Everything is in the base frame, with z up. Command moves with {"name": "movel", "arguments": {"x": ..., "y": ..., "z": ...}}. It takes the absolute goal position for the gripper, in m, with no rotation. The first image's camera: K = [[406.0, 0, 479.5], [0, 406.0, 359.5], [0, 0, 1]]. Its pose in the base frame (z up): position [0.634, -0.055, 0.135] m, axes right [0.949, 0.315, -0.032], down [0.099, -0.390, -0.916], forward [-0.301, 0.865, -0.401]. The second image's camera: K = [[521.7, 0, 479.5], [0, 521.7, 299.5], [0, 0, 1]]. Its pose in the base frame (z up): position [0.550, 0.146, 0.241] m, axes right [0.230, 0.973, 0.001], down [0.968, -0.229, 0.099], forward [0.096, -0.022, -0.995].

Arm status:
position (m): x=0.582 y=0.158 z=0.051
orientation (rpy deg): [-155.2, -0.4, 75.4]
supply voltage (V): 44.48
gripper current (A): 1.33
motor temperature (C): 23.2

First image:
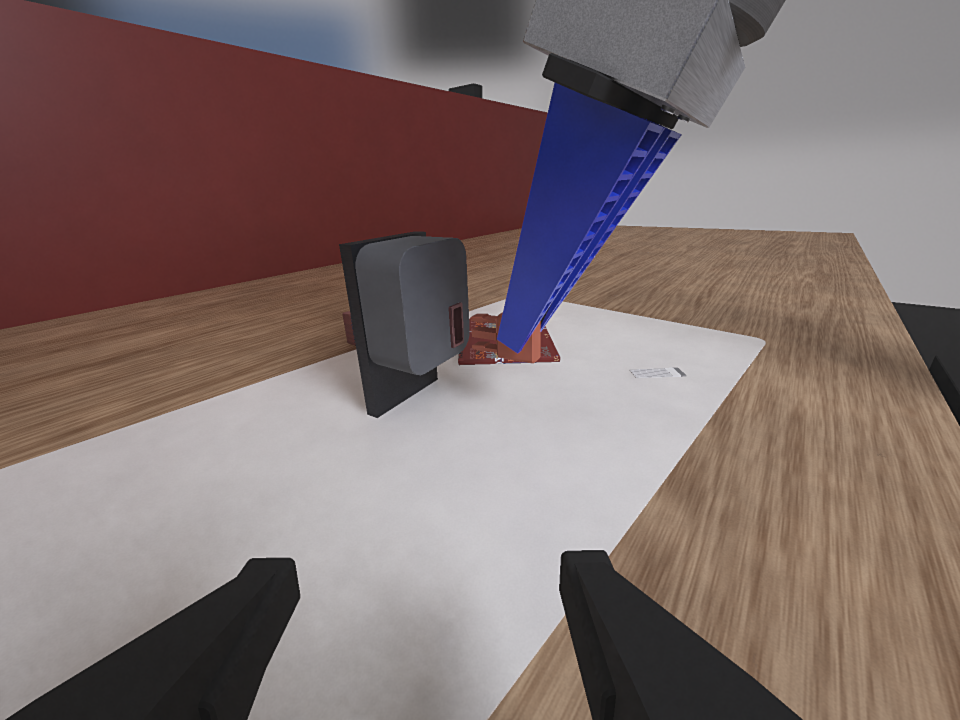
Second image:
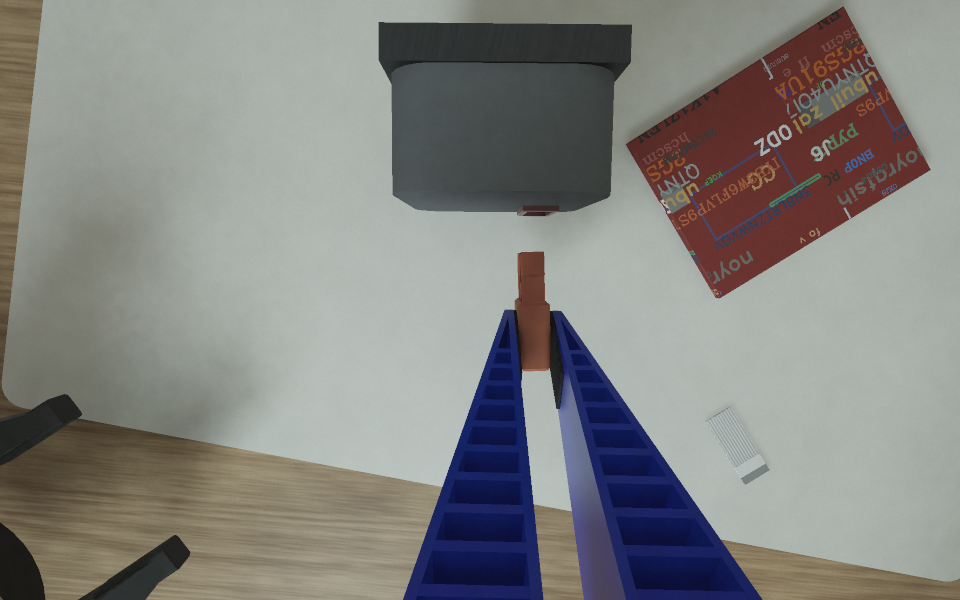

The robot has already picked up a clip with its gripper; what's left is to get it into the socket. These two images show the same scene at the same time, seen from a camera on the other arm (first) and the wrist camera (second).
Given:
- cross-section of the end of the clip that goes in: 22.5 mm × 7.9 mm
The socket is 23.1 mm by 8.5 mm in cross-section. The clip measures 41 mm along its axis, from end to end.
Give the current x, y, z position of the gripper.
x=0.582 y=0.158 z=0.051
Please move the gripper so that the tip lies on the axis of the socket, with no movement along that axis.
{"name": "movel", "arguments": {"x": 0.582, "y": 0.160, "z": 0.052}}
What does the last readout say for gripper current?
1.33 A
